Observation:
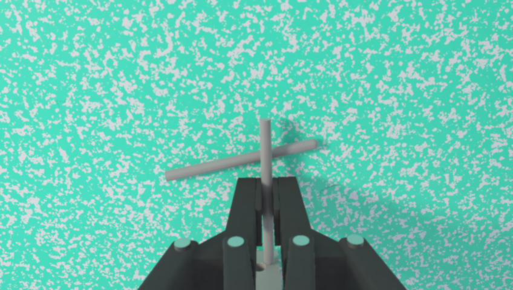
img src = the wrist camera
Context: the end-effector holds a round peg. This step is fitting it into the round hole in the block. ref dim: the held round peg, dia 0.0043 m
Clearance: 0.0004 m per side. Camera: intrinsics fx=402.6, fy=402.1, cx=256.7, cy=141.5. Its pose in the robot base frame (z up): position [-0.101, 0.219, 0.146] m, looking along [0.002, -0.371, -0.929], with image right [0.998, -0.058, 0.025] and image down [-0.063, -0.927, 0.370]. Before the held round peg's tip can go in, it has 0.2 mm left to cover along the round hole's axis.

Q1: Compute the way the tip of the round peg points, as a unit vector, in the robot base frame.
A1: [-0.03, -1.00, 0.08]
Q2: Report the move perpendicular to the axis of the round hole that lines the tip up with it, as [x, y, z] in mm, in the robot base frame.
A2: [-4.2, 0.0, 1.1]
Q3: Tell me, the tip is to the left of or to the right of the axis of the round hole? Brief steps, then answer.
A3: Tip at [269, 264], round hole at [259, 267]
Gap along the axis ≈ 0.2 mm
Pushed straight in, it lands at [269, 264]
Its miss has a component of 10.2 px to the right
Scale that way ≈ 2.46 px/mm
Offset = 10.2 / 2.46 = 4.1 mm
Answer: Right
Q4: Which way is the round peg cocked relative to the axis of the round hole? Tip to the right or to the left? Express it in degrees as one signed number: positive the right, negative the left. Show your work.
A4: Tip at [269, 264]
50 mm back along its center line: [265, 147]
If it were straight, that would be at [262, 151]
The difference has a component of 3.5 px to the right
At about 2.73 px/mm, that's 3.5 / 2.73 = 1.3 mm
Its tail end leans asin(1.3 / 50) = 1° that way, so its tip points to the left
Answer: -1
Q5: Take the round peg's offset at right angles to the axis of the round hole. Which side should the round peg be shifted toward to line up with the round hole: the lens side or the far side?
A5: the lens side
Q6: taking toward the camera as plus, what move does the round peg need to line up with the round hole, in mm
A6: +1.1 mm
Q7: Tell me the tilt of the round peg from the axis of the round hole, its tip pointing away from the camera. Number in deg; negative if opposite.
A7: -5
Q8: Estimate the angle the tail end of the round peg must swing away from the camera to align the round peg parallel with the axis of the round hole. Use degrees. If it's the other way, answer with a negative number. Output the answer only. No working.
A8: -5
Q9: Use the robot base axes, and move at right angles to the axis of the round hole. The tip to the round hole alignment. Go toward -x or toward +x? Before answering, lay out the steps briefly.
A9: Move to the right ≈ -4.2 mm, along [1.00, 0.00, 0.00]
Move further from the camera ≈ -1.1 mm, along [0.00, 0.00, -1.00]
x: -4.2 × 1.0 + -1.1 × 0.0 = -4.2 mm
Answer: -x
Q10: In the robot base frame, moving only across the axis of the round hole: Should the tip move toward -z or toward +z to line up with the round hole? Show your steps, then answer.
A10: Move to the right ≈ -4.2 mm, along [1.00, 0.00, 0.00]
Move further from the camera ≈ -1.1 mm, along [0.00, 0.00, -1.00]
z: -4.2 × 0.0 + -1.1 × -1.0 = 1.1 mm
Answer: +z
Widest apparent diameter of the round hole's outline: 13 px
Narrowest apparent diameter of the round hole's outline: 8 px
